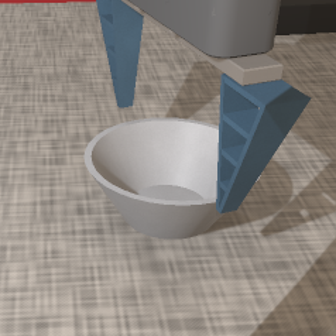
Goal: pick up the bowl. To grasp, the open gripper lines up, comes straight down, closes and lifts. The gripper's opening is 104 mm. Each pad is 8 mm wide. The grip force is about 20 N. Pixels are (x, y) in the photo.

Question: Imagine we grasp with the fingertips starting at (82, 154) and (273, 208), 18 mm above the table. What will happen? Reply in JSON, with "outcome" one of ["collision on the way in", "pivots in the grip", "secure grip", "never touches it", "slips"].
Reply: {"outcome": "secure grip"}
